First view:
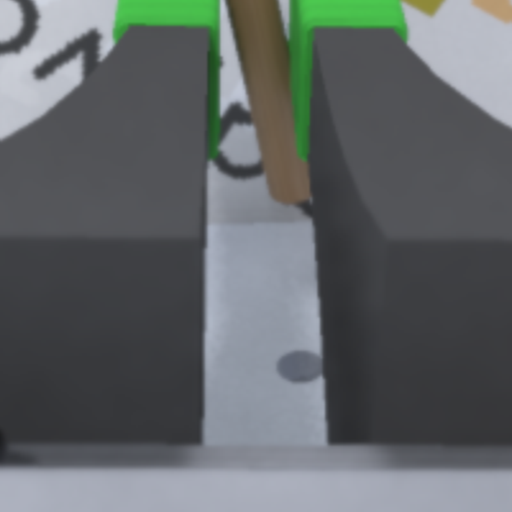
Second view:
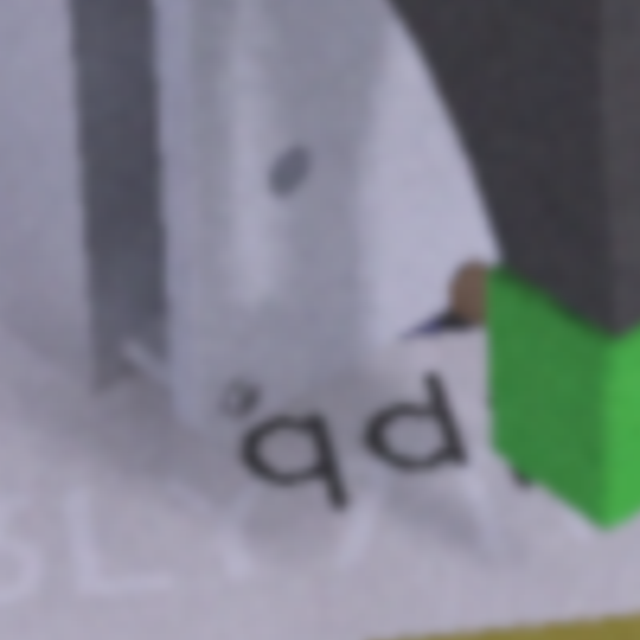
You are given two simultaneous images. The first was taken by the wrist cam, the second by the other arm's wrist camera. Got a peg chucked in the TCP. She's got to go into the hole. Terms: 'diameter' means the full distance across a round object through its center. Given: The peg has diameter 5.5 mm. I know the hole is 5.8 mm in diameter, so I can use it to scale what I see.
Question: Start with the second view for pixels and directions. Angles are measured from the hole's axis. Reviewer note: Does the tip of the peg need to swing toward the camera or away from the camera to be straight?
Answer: The tip needs to swing 9° away from the camera.
